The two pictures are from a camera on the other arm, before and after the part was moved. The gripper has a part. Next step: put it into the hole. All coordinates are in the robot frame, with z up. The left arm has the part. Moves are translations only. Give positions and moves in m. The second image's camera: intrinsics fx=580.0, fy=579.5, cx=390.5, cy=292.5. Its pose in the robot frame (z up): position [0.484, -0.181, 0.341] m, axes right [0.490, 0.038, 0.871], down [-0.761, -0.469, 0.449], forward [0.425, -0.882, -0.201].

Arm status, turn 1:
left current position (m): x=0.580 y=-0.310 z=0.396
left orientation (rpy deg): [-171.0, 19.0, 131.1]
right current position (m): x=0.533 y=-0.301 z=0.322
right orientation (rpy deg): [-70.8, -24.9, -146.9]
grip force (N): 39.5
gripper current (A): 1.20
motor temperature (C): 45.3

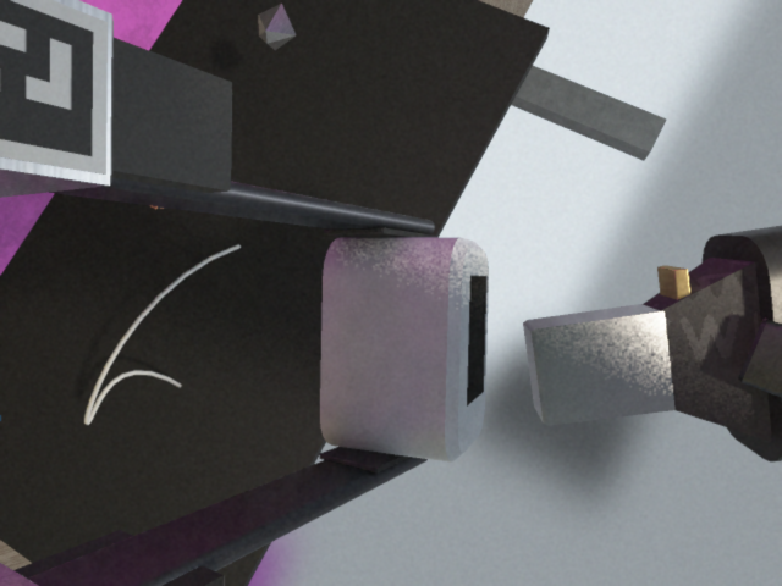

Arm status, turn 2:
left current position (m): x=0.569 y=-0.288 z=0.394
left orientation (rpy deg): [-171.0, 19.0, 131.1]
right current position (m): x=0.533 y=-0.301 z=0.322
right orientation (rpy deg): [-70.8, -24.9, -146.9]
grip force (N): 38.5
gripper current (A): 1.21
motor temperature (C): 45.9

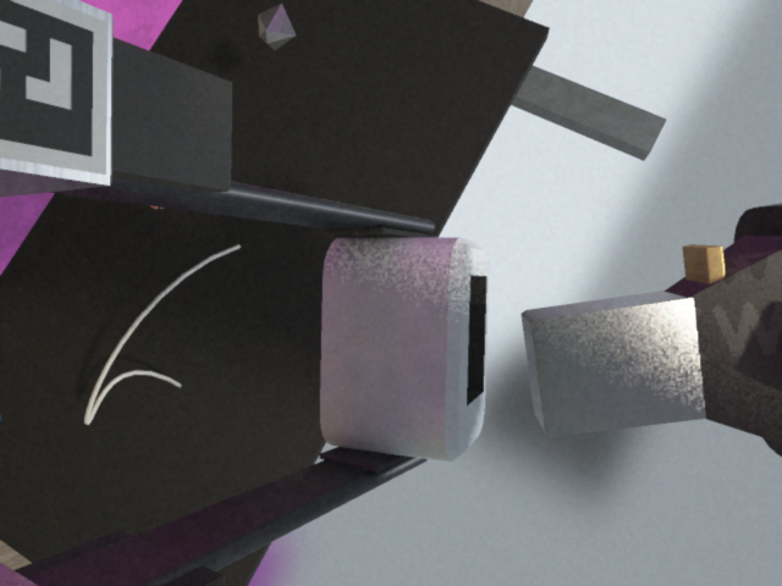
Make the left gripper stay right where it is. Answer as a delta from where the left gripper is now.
x=0.000 y=0.000 z=0.000
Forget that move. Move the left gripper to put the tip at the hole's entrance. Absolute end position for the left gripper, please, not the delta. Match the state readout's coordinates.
x=0.570 y=-0.289 z=0.381
